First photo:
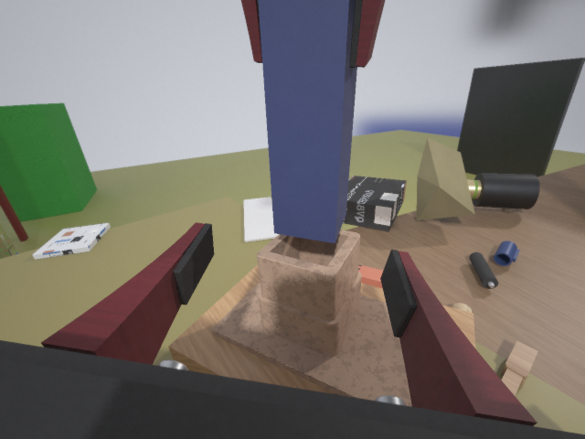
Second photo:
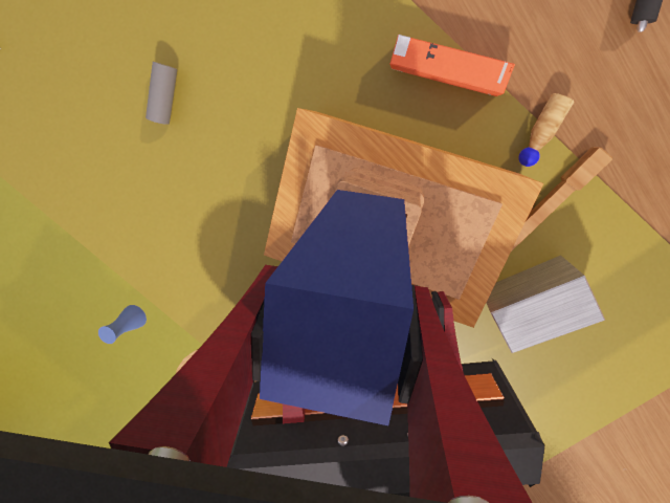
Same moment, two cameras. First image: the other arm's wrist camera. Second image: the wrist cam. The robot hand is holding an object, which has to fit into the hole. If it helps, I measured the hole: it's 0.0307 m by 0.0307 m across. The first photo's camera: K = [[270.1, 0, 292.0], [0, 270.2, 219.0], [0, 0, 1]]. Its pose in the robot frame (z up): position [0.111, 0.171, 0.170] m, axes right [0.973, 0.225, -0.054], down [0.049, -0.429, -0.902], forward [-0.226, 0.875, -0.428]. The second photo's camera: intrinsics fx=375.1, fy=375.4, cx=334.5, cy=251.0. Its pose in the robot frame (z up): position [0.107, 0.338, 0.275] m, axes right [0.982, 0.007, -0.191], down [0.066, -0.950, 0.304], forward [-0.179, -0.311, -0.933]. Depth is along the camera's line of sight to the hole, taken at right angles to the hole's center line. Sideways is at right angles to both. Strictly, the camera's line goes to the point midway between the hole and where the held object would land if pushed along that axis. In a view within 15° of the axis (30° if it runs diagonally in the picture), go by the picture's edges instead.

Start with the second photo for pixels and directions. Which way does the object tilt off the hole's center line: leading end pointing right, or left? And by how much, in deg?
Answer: 2.9 deg left
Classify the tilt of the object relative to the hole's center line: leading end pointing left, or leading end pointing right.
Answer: left
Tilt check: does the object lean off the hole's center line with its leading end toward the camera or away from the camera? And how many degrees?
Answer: 1.4 deg toward
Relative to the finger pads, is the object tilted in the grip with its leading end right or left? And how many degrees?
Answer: 4.0 deg right
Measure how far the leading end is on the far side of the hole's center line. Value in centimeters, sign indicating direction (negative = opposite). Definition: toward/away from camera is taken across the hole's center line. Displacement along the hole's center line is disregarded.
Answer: -0.55
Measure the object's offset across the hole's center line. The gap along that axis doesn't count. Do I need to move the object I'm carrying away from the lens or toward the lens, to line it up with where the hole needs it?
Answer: I need to move it away from the lens.
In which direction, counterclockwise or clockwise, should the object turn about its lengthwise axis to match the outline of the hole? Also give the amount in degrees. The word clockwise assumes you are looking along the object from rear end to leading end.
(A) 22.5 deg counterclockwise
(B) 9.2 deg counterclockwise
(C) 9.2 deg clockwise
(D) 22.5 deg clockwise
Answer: C
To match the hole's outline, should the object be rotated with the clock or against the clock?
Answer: with
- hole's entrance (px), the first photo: [310, 243]
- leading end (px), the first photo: [312, 223]
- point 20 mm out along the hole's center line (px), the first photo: [309, 207]
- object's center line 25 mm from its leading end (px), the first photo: [312, 177]
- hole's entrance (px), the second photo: [367, 233]
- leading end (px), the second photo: [365, 226]
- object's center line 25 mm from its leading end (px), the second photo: [360, 244]
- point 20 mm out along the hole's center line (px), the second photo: [362, 245]
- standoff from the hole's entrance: 0.87 cm
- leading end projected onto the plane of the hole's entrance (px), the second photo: [367, 222]
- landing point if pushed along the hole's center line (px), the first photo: [312, 238]
